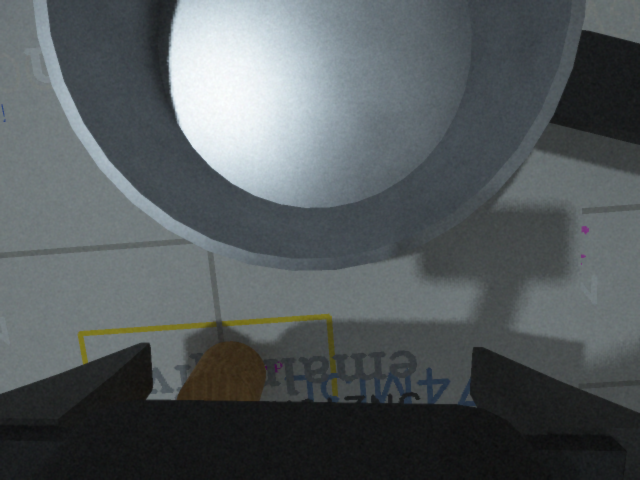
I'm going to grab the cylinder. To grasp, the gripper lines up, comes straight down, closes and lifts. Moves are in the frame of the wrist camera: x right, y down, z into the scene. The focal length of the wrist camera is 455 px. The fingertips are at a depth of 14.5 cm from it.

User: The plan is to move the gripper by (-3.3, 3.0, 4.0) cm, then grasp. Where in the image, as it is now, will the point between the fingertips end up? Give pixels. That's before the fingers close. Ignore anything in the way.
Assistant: (230, 414)

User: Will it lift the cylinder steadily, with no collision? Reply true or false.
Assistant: true
